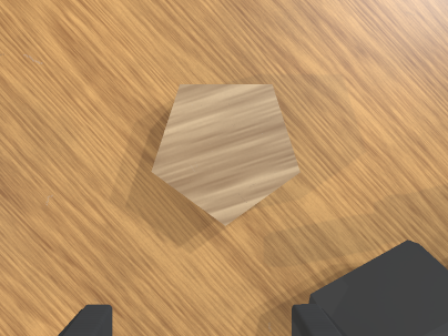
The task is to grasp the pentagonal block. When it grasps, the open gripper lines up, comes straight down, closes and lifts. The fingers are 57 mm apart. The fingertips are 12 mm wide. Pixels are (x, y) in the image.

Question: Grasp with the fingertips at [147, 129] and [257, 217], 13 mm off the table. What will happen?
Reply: It's held firmly, and lifts cleanly.
